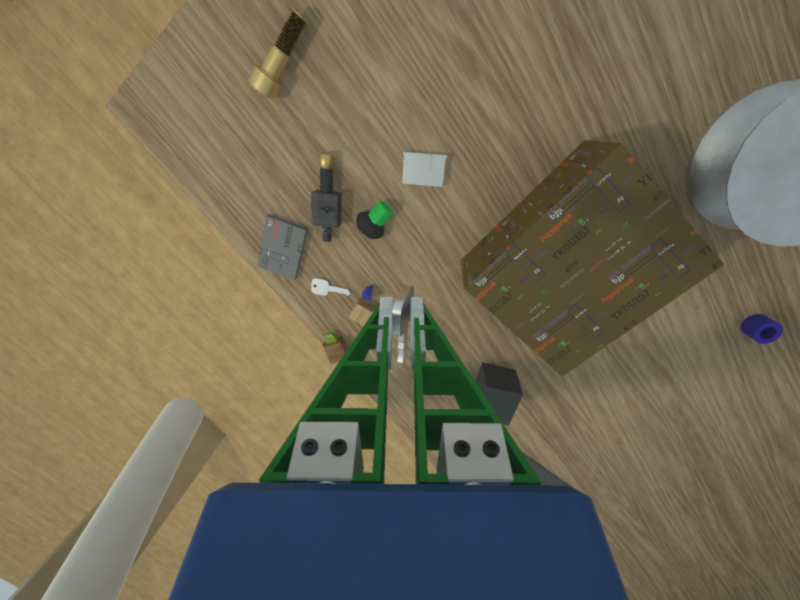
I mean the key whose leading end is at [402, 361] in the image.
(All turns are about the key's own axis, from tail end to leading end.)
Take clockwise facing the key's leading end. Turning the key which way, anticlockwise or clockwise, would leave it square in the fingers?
clockwise
